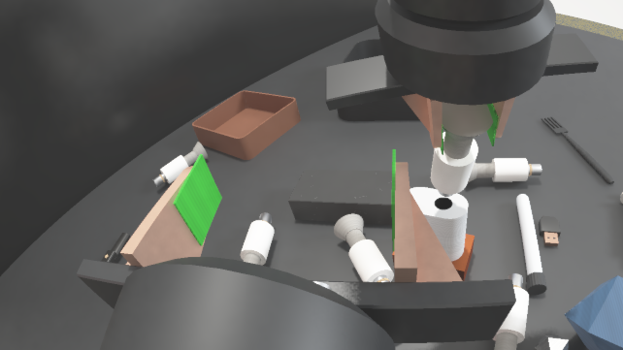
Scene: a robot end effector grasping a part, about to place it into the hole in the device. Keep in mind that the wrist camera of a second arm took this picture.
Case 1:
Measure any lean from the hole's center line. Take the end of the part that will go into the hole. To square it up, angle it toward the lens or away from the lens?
Toward the lens
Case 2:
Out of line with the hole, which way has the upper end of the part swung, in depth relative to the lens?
Toward the lens
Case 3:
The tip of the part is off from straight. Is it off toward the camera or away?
away
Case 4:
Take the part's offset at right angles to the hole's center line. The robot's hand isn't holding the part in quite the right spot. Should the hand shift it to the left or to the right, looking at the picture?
It should shift it to the left.
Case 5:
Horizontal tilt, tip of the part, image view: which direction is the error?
Left
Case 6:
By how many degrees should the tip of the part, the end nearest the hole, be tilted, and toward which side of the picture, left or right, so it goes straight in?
6° to the right
